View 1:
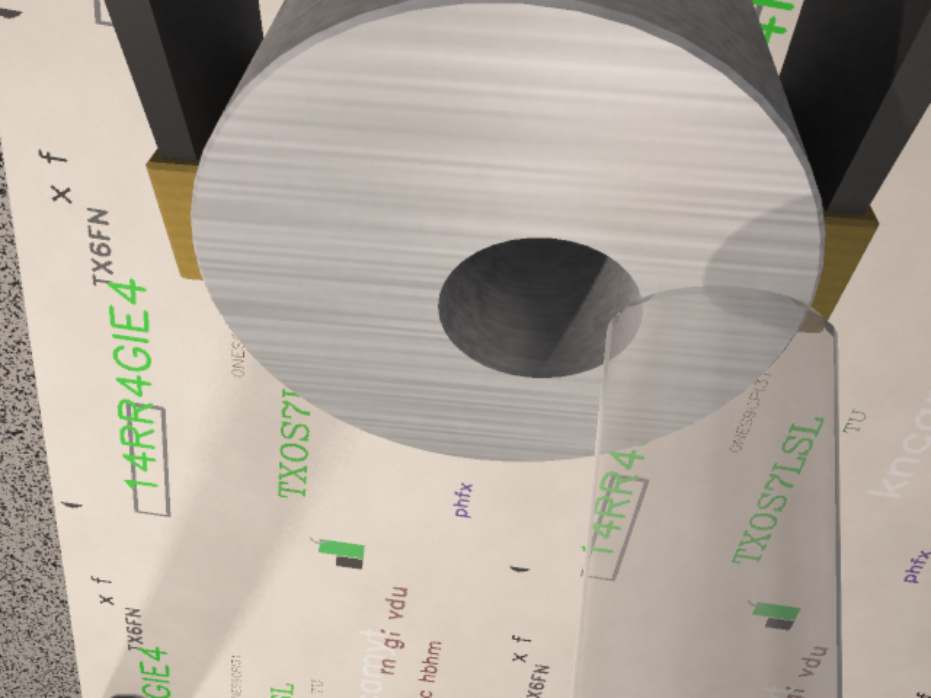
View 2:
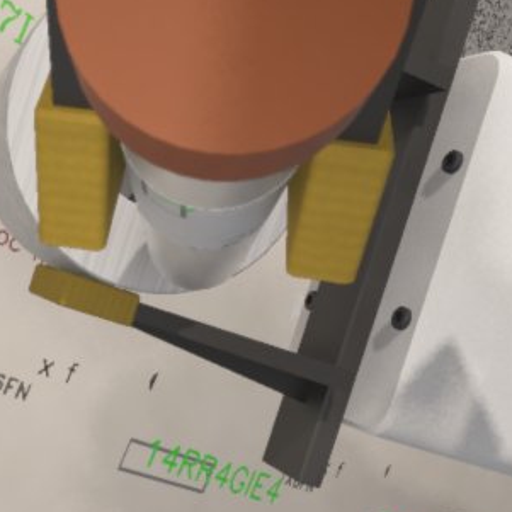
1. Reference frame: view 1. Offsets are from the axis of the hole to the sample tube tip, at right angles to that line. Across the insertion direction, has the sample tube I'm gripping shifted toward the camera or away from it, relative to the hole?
It has shifted toward the camera.

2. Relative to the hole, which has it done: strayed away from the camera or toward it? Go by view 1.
toward

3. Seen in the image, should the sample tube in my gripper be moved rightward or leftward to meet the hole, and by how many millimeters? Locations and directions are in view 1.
Leftward, 15.2 mm

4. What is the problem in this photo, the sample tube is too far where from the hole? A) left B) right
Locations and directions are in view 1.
B

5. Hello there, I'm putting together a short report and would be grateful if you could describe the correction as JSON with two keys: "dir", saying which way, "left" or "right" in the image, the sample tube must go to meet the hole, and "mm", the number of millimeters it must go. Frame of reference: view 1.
{"dir": "left", "mm": 15.2}

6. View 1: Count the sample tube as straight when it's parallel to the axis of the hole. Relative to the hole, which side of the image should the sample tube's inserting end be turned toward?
Left

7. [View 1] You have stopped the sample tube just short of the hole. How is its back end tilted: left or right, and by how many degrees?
Left, 8°

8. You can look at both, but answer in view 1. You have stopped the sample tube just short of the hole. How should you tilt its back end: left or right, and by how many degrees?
Right, 8°

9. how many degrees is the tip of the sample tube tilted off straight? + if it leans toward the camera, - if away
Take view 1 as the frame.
+20°

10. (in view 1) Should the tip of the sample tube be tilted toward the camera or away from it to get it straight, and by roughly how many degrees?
Away from the camera, 20°
